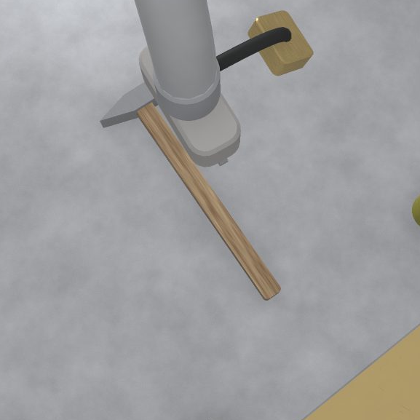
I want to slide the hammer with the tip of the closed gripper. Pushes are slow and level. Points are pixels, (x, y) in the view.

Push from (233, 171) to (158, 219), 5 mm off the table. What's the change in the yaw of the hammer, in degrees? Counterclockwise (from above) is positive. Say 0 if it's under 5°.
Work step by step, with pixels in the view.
In the view, it goes mostly left.
The center of mass is at (151, 115).
The push's line passes below the center of mass.
Pushing left, below the center of mass, turns it clockwise.
Answer: -34
